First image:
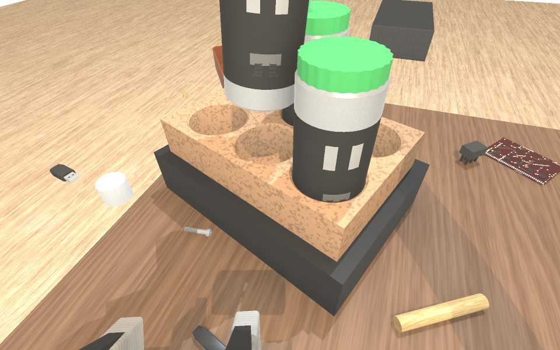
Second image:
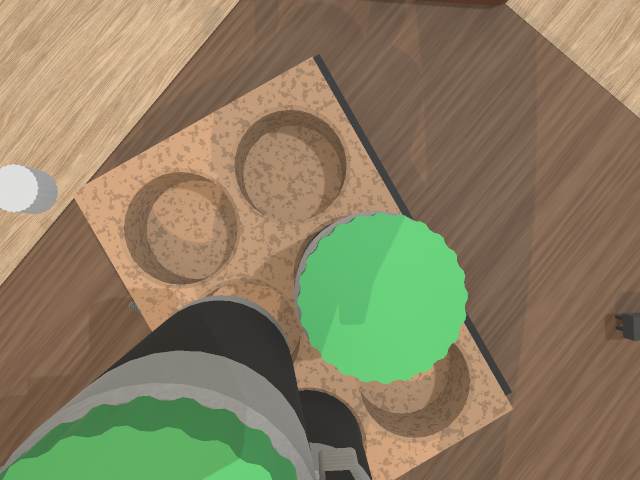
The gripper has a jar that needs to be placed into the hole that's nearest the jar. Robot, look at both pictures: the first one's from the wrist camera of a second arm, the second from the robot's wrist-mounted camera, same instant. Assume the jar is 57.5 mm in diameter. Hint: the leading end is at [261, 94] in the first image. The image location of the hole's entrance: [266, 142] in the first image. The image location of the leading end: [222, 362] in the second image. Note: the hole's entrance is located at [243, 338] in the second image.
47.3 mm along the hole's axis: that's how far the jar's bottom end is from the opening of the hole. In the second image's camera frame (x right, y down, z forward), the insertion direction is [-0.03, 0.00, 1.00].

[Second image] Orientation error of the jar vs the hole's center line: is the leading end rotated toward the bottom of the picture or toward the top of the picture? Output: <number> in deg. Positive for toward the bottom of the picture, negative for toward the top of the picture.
0
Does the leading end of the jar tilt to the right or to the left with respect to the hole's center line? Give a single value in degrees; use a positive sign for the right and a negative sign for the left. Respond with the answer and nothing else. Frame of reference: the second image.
-5
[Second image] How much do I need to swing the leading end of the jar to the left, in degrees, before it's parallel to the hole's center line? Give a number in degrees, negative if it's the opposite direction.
-5
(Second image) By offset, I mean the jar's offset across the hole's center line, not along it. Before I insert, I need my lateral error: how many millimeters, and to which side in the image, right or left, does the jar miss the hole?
2.5 mm, left
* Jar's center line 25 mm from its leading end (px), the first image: [262, 63]
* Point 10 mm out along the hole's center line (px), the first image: [266, 132]
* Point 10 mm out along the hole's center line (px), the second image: [241, 342]
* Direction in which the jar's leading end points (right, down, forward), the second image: [-0.11, -0.01, 0.99]
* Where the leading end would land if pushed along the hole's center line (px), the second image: [238, 338]
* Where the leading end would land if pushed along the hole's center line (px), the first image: [264, 142]
